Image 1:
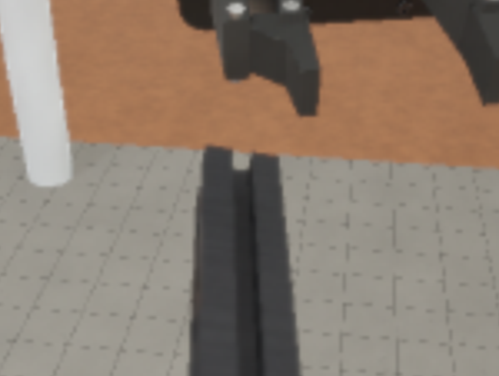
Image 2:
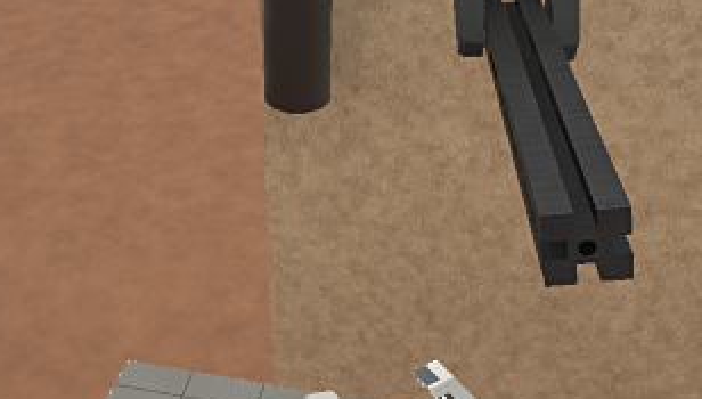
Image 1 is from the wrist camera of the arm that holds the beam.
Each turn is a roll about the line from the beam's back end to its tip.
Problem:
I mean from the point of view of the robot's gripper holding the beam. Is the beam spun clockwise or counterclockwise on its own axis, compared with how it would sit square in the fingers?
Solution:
clockwise

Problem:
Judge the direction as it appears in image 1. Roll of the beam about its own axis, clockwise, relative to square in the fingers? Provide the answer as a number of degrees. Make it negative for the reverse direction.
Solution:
10

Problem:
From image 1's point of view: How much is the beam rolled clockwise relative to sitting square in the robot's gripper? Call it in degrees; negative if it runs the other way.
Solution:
10

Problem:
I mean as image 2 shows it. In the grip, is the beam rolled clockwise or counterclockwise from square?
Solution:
counterclockwise
